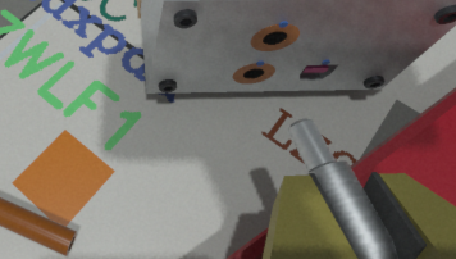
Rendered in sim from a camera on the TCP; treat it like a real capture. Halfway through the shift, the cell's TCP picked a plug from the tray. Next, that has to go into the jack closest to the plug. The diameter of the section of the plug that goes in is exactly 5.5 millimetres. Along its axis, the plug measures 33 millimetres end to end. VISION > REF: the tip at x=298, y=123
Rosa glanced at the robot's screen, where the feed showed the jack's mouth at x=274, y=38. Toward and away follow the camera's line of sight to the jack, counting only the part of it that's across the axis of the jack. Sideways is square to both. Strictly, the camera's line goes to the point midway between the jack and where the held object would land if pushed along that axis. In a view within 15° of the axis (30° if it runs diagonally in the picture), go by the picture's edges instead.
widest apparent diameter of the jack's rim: 25 px
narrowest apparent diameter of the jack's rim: 13 px
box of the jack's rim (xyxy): [262, 31, 287, 44]
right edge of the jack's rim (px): x=287, y=34
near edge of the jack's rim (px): x=273, y=31
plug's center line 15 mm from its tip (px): x=335, y=189
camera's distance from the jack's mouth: 11.3 cm
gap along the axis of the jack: 23.6 mm
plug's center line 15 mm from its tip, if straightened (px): x=317, y=193
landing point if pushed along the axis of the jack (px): x=275, y=33
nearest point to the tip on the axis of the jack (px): x=297, y=127
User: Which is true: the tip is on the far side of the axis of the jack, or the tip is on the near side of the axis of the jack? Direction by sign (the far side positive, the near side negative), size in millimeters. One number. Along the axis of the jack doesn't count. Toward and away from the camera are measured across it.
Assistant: -2.1
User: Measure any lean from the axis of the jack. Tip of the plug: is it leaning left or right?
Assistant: Left.
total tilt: 13°
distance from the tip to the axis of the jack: 2.2 mm
